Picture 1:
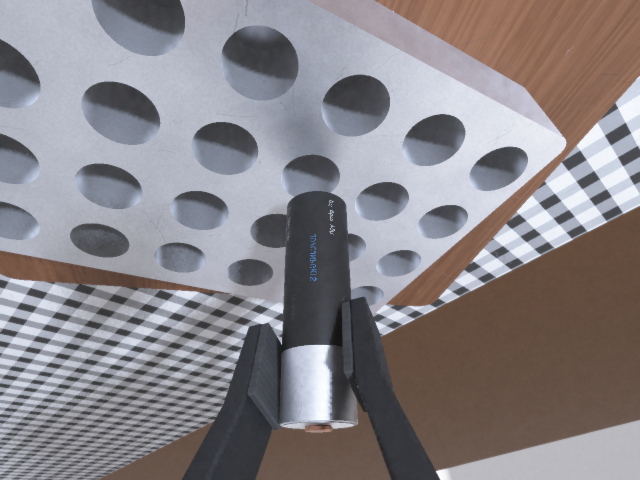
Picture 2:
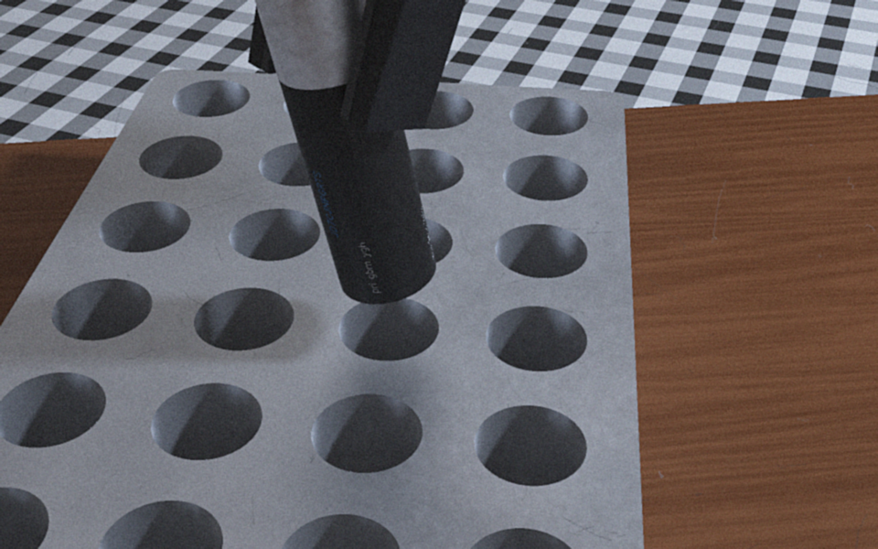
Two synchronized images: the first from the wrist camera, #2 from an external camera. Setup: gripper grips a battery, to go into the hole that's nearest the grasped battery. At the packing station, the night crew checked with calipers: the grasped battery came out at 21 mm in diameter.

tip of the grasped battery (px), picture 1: [316, 208]
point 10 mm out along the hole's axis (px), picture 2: [387, 292]
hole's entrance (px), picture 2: [388, 327]
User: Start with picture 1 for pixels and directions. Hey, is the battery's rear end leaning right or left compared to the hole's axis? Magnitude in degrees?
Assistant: 5 degrees left
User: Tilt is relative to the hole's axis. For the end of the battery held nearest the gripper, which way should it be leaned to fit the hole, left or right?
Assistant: right
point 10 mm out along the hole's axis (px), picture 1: [312, 196]
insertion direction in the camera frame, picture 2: [0.00, 0.80, 0.61]
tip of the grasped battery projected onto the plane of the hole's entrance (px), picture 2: [390, 330]
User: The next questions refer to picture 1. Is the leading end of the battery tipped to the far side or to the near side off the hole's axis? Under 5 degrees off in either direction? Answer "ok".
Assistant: near side
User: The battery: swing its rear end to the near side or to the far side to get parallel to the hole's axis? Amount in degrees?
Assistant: 10 degrees to the near side
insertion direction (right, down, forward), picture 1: [-0.09, -0.77, 0.64]
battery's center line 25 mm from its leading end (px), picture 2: [362, 177]
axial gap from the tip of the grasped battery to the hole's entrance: 15.7 mm
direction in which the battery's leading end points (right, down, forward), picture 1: [-0.01, -0.87, 0.50]
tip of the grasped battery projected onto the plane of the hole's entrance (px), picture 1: [313, 178]
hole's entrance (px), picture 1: [310, 178]
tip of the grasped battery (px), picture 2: [388, 274]
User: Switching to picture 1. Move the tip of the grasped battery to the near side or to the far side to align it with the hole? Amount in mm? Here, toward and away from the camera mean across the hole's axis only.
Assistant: 0.1 mm to the near side
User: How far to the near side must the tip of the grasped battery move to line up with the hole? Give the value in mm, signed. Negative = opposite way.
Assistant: 0.1
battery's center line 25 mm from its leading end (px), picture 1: [317, 272]
